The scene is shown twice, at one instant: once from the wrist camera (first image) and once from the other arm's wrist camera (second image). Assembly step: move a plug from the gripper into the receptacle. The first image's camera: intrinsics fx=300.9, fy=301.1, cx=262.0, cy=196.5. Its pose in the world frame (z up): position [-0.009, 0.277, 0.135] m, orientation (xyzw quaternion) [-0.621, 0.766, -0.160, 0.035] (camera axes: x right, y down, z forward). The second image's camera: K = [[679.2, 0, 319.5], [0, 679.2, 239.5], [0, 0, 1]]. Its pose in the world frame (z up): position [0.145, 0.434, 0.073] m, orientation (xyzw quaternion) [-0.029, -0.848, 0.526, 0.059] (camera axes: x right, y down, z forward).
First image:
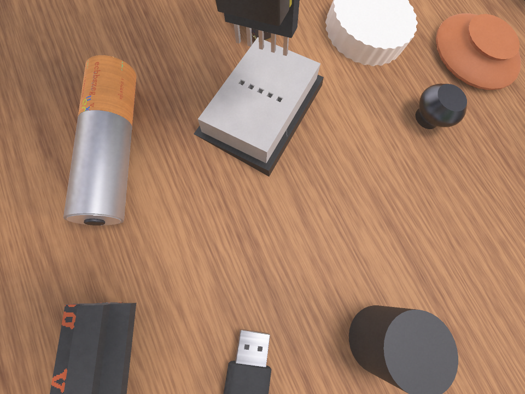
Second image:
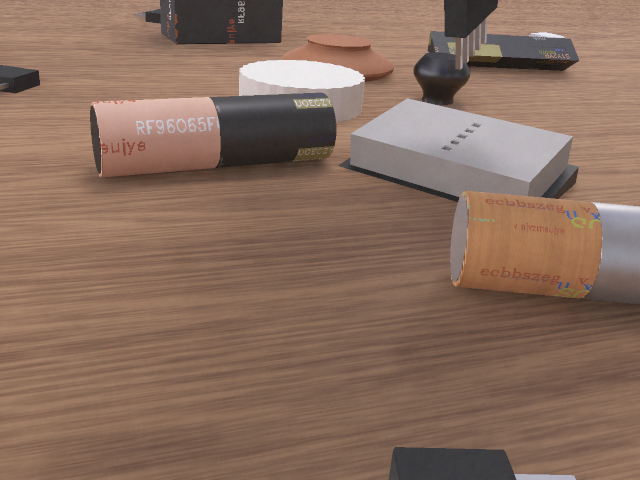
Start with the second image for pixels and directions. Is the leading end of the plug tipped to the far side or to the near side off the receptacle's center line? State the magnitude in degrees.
Far side, 3 degrees
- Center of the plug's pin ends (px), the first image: (261, 48)
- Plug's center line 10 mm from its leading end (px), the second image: (472, 20)
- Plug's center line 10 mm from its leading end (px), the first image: (260, 24)
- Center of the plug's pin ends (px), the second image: (471, 55)
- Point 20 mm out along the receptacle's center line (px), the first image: (260, 57)
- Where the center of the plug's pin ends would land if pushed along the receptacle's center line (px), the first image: (260, 90)
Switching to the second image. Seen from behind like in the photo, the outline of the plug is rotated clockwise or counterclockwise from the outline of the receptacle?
counterclockwise
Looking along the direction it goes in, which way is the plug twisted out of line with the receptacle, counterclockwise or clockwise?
It's twisted 6° counterclockwise out of line.
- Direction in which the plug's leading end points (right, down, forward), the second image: [0.11, 0.82, 0.57]
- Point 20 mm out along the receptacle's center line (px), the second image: (469, 72)
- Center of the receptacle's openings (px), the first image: (260, 90)
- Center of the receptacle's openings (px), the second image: (462, 136)
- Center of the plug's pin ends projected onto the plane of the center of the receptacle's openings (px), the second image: (462, 135)
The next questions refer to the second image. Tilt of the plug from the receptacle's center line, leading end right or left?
Right
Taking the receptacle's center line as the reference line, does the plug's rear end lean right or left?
Left
